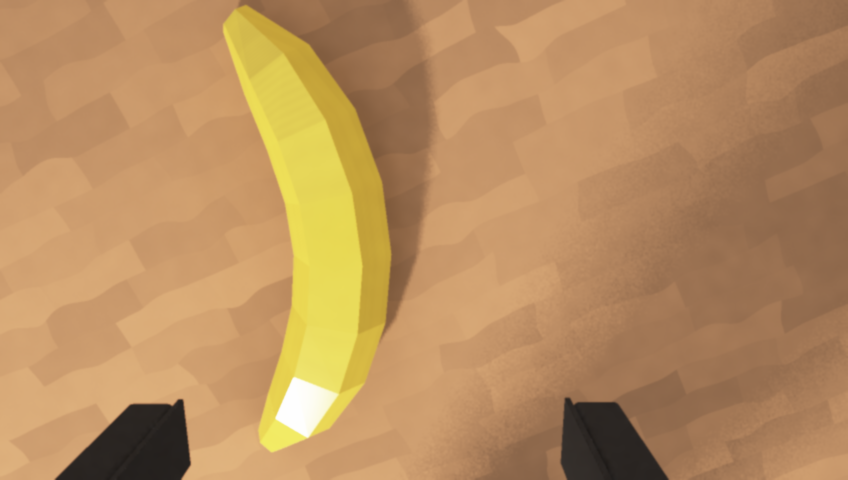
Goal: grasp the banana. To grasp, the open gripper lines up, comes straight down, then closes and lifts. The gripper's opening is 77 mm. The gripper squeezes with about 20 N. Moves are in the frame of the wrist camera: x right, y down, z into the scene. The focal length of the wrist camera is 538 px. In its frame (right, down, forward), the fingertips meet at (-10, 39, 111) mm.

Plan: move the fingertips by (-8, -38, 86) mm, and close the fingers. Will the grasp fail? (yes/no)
no

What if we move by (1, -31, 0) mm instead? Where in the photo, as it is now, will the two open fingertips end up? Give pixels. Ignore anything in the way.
(194, 279) and (568, 278)

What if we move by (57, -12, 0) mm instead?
(465, 373) and (839, 371)

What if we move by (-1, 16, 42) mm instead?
(250, 436) and (521, 435)

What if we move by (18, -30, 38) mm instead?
(315, 274) and (593, 273)

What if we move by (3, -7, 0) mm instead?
(201, 395) and (575, 394)
